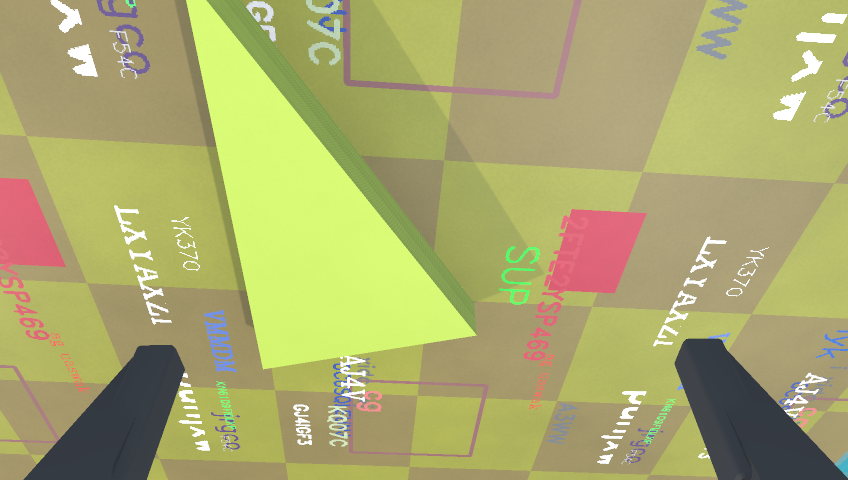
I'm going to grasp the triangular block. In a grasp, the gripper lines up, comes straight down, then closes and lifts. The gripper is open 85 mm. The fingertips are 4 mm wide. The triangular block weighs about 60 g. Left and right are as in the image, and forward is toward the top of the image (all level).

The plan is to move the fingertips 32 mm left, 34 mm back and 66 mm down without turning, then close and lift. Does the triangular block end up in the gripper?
Yes.

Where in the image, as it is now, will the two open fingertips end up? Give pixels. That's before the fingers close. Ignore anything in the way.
[168, 247] and [463, 243]

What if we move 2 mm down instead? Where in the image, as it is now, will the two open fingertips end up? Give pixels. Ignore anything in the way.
[184, 348] and [674, 342]

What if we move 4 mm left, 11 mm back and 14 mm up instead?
[148, 465] and [661, 459]

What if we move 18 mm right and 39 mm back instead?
[315, 470] and [713, 466]

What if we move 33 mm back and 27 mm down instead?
[250, 352] and [604, 347]

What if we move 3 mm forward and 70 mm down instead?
[258, 128] and [594, 124]

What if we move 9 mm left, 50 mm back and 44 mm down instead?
[242, 343] and [547, 339]
